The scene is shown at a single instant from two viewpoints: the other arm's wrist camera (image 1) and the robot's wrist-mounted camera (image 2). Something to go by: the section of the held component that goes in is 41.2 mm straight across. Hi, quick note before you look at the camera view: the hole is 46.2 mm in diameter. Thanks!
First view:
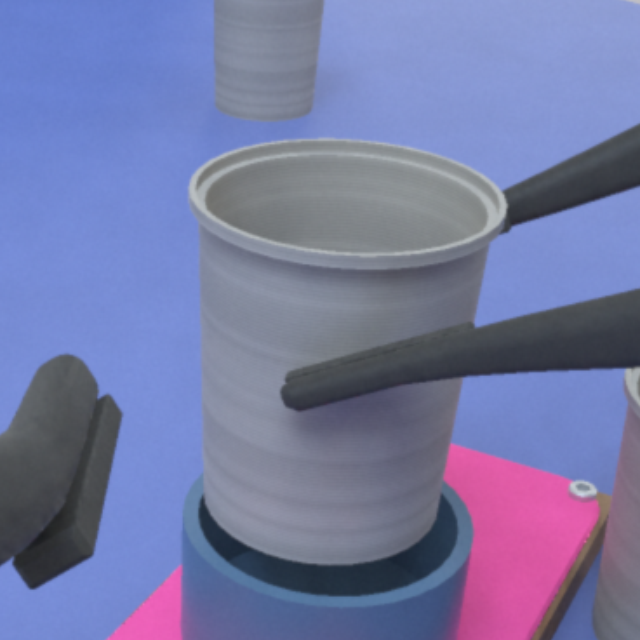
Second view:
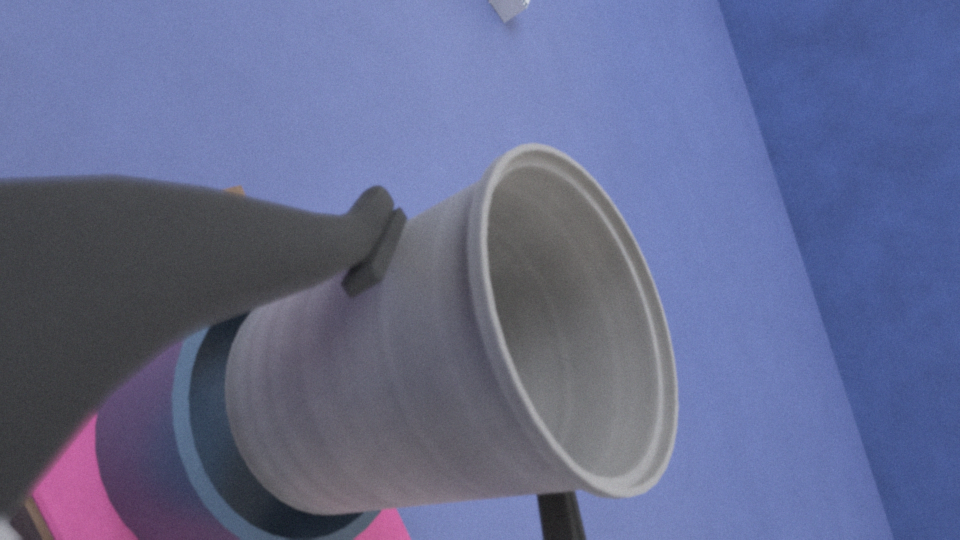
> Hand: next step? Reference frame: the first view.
It's lined up and straight, so guide it straight in.
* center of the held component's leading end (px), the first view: (320, 493)
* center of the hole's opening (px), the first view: (327, 515)
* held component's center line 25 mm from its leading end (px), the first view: (331, 369)
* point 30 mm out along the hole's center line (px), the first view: (340, 367)
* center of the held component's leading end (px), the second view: (326, 395)
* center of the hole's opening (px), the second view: (306, 405)
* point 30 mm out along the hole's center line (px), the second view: (425, 367)
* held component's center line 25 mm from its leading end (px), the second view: (426, 363)
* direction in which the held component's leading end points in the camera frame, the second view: [-0.77, 0.31, 0.56]
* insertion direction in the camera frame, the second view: [-0.77, 0.31, 0.56]
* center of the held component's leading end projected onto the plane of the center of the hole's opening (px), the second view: (312, 399)
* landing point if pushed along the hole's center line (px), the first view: (318, 513)
